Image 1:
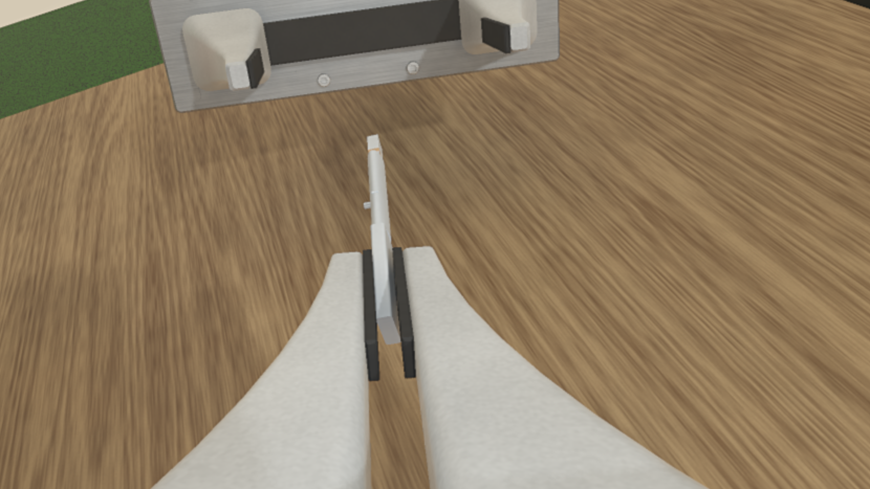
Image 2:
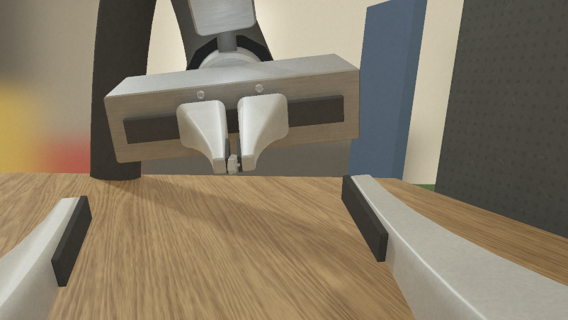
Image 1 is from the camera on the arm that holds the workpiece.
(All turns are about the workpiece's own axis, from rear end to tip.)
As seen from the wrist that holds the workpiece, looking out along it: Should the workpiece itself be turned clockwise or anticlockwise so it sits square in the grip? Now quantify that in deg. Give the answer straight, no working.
10° clockwise

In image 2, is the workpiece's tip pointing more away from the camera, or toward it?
Toward
